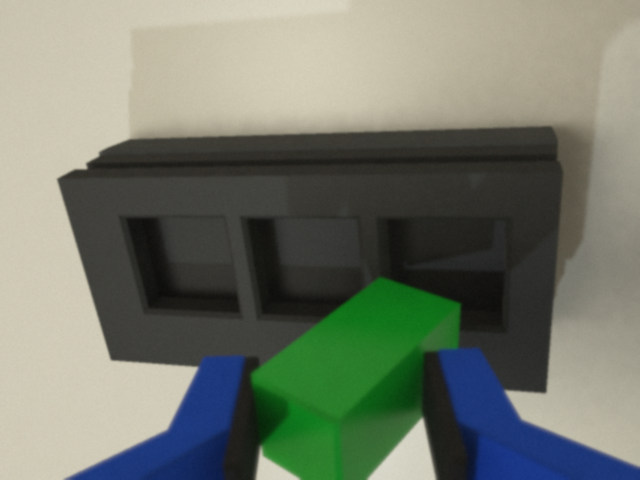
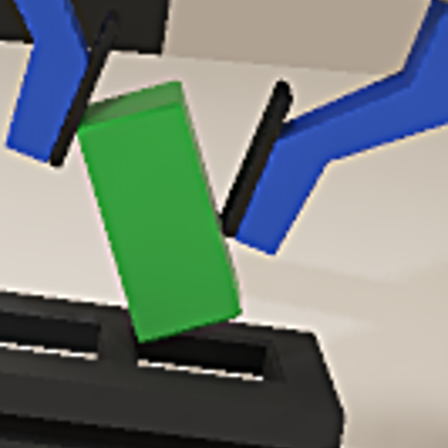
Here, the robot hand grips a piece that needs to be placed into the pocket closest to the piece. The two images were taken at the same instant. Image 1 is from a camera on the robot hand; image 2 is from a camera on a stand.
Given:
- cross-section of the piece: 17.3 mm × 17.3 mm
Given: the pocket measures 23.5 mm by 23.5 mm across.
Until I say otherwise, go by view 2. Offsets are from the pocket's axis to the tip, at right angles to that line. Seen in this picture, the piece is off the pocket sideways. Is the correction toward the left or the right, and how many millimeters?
Toward the right, 3 mm
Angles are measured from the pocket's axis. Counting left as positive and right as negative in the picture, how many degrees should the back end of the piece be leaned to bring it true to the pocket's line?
-25°
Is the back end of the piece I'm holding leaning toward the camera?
Yes.
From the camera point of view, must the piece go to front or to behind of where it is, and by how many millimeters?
To behind, 8 mm
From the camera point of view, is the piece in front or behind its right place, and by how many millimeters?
In front, 8 mm
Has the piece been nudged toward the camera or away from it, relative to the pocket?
Toward it
